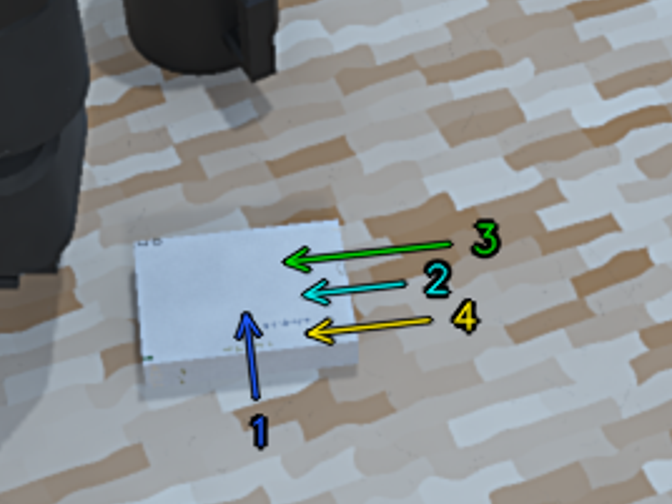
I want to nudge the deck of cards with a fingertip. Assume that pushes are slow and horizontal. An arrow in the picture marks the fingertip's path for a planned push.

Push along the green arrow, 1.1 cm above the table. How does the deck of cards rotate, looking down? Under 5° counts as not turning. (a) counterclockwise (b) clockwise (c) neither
a
